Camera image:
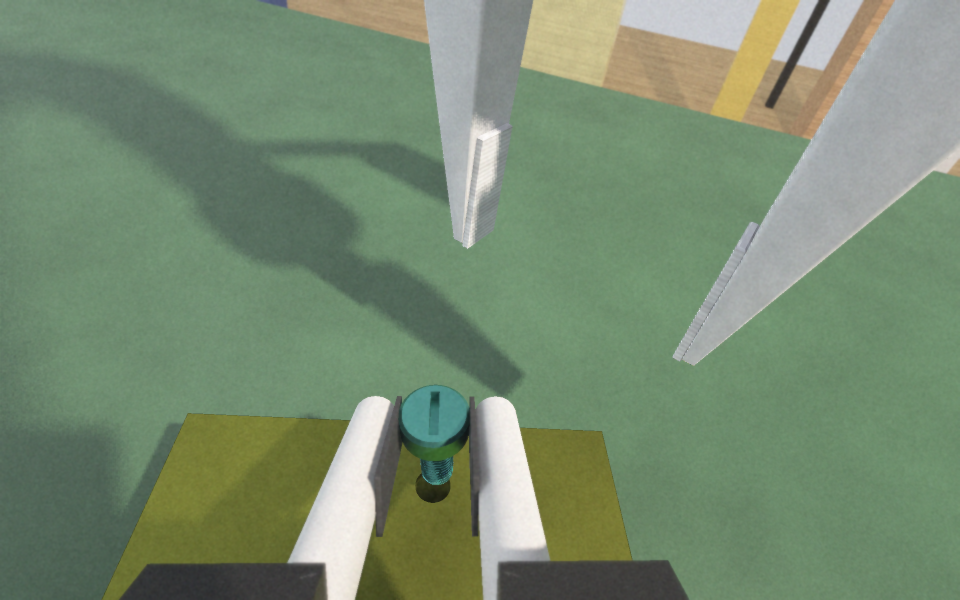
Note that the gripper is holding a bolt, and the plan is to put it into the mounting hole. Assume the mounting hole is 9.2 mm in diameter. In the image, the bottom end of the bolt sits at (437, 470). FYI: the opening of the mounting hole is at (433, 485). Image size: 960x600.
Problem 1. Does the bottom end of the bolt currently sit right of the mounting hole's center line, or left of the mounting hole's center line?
right
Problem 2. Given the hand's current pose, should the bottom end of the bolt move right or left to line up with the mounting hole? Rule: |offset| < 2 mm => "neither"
neither
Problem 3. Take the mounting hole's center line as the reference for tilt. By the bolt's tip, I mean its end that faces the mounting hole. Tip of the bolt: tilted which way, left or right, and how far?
5° to the right
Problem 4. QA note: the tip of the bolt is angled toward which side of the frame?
Right
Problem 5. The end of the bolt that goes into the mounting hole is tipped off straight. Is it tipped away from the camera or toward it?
away
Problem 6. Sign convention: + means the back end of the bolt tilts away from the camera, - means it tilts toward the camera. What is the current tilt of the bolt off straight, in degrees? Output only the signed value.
-3
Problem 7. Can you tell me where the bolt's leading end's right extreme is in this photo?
(452, 471)
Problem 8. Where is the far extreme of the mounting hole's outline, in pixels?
(435, 469)
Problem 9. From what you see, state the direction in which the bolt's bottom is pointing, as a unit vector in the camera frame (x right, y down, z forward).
[-0.03, 0.70, 0.72]
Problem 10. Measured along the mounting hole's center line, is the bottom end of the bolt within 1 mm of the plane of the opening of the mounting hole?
no
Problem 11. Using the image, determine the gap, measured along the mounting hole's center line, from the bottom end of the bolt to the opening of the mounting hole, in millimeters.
8.8 mm
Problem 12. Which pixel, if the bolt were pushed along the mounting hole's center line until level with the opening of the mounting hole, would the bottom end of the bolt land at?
(435, 486)
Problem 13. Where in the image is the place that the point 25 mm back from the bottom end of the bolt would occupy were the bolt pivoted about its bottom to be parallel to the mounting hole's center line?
(444, 413)
